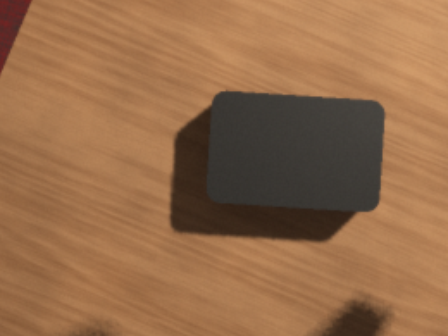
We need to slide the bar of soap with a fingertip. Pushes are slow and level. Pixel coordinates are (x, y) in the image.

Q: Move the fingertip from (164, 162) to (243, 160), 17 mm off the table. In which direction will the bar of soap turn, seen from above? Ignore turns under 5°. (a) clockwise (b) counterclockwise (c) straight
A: c
